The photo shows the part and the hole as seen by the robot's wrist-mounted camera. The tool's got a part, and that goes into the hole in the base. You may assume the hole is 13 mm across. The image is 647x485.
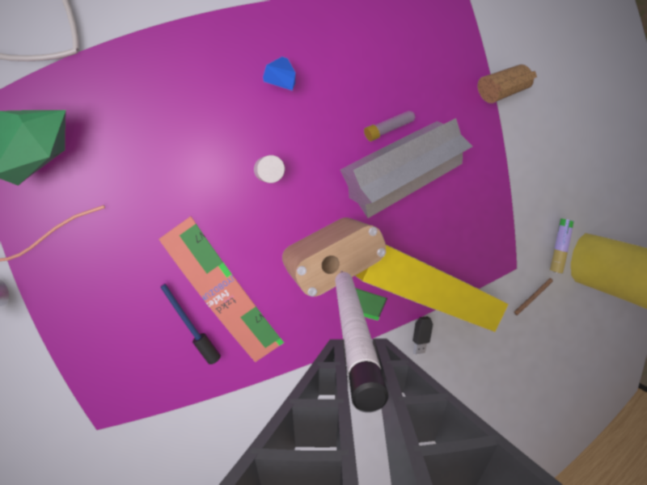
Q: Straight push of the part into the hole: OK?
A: No. Tilt the part's back end 18° right and 3° down in the image, pivoting on its leading end. Shift the part 4 mm left and 2 mm up in the image. Then slide it straight in.

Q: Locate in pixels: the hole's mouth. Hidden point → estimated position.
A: (330, 264)

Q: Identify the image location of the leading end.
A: (341, 271)

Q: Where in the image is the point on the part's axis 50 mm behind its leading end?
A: (347, 294)

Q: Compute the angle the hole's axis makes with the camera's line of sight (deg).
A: 24°

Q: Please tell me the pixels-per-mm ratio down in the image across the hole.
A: 1.4

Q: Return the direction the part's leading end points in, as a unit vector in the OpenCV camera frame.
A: [0.00, -0.15, 0.99]

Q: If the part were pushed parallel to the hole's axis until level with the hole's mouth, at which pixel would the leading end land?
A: (335, 266)

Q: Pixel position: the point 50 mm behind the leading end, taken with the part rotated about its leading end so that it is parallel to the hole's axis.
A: (376, 297)
